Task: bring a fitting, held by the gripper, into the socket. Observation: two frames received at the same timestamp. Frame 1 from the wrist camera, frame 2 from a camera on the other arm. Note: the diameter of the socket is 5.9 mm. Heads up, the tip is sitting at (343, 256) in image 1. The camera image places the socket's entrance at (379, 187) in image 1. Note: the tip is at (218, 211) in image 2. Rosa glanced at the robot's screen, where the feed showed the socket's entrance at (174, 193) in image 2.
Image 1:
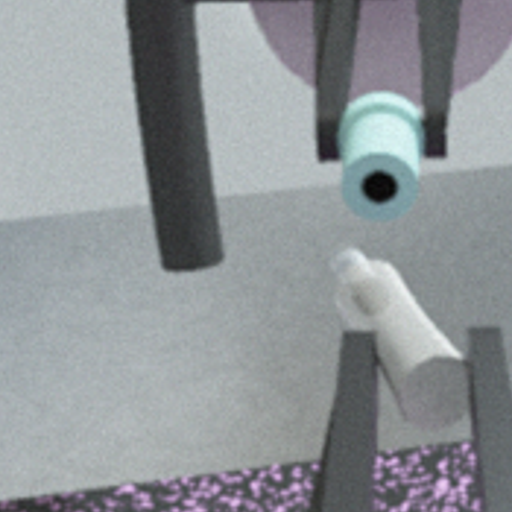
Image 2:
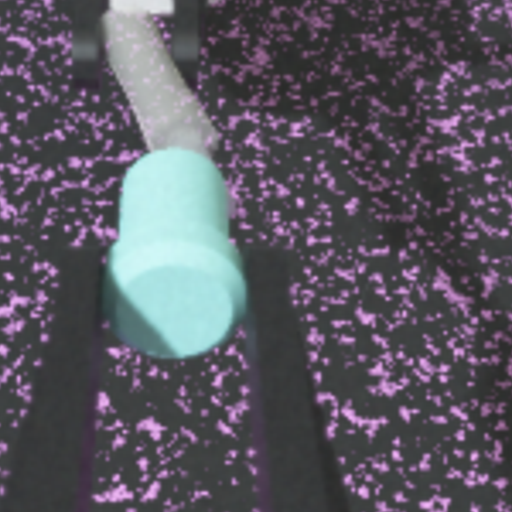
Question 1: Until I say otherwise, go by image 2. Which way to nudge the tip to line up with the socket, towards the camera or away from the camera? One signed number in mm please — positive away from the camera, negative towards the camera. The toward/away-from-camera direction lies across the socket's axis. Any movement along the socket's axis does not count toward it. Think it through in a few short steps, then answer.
Image 2: tip at (218, 211), socket at (174, 193)
Image 1: tip at (343, 256), socket at (379, 187)
Let g be the gap along the axis, d the offset away from image 2's camera, and s the offset to the right in image 2
s ≈ 5.8 mm
In image 2 it looks -2.4 mm out along the axis: 0.53 g - 0.84 d + 0.03 s = -2.4
In image 1 it looks 11.7 mm out along the axis: 0.45 g + 0.89 d + 0.04 s = 11.7
Solving: g = 8.6 mm, d = 8.5 mm
So: -8.5
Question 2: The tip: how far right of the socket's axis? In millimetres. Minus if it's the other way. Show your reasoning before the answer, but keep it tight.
Tip at (218, 211), socket at (174, 193)
Gap along the axis ≈ 8.6 mm
Pushed straight in, it lands at (221, 247)
Its miss has a component of 45.2 px right
Scale that way ≈ 7.78 px/mm
Offset = 45.2 / 7.78 = 5.8 mm
So: 5.8
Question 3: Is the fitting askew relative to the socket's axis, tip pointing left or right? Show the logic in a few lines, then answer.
Tip at (218, 211)
30 mm back along its center line: (155, 89)
If it were straight, that would be at (212, 108)
The difference has a component of 56.2 px left
At about 6.34 px/mm, that's 56.2 / 6.34 = 8.9 mm
Its rear end leans asin(8.9 / 30) = 17° that way, so its tip points right
So: Right
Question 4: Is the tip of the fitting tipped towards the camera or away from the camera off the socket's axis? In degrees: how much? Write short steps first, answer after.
Tip at (218, 211)
30 mm back along its center line: (155, 89)
If it were straight, that would be at (212, 108)
The difference has a component of 25.7 px towards the camera
At about 5.62 px/mm, that's 25.7 / 5.62 = 4.6 mm
Its rear end leans asin(4.6 / 30) = 9° that way, so its tip points away from the camera
So: Away, 9 degrees
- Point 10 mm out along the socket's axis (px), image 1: (378, 215)
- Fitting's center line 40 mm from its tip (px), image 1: (419, 366)
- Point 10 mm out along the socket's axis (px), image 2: (174, 153)
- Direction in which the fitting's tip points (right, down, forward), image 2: [0.30, 0.60, -0.74]
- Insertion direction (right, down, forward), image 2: [0.00, 0.51, -0.86]
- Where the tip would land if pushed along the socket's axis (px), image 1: (346, 231)
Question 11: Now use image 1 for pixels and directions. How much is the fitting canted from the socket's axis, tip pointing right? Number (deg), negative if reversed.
-16
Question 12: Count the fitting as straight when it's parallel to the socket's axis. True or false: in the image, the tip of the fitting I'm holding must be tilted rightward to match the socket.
True
